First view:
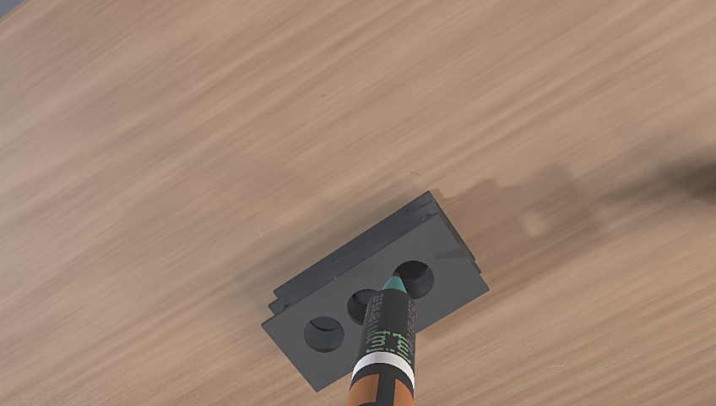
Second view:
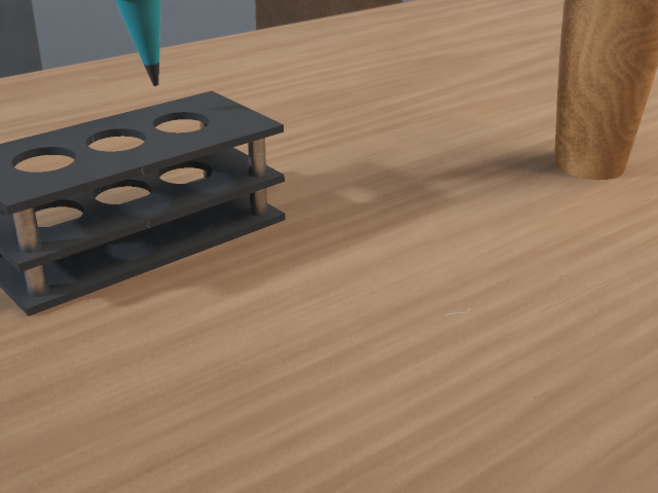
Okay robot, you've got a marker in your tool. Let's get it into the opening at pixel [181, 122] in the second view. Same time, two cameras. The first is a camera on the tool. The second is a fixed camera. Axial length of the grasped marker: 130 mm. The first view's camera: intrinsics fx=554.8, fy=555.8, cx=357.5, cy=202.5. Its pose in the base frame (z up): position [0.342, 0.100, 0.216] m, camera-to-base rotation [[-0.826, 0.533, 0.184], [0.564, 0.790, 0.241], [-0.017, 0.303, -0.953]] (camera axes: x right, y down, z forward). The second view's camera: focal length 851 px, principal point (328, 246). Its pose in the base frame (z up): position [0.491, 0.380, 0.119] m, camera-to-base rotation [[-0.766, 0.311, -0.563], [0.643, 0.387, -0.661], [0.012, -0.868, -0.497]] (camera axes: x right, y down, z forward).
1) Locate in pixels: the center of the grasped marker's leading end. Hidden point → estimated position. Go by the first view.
(396, 274)
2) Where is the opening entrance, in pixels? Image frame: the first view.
(413, 280)
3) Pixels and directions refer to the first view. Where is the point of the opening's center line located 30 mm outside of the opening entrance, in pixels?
(420, 321)
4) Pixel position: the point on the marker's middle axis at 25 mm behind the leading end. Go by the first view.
(391, 308)
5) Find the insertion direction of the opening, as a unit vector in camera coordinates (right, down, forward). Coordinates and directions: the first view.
[0.02, -0.30, 0.95]
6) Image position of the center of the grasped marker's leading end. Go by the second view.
(155, 85)
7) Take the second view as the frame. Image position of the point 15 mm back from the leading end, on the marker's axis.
(145, 32)
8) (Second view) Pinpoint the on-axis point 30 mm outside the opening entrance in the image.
(172, 14)
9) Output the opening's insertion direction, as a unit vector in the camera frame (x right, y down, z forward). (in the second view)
[-0.01, 0.87, 0.50]
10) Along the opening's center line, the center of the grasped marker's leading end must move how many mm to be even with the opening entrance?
8.7 mm
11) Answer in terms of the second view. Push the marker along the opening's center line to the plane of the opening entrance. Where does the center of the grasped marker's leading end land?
(158, 114)
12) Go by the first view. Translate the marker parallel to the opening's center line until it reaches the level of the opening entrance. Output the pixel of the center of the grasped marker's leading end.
(395, 263)
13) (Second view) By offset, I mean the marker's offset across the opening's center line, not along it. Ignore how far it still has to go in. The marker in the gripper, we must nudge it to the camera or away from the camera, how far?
To the camera, 7.0 mm.
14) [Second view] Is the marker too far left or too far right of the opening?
left
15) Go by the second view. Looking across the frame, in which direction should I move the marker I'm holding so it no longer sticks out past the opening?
To the right.
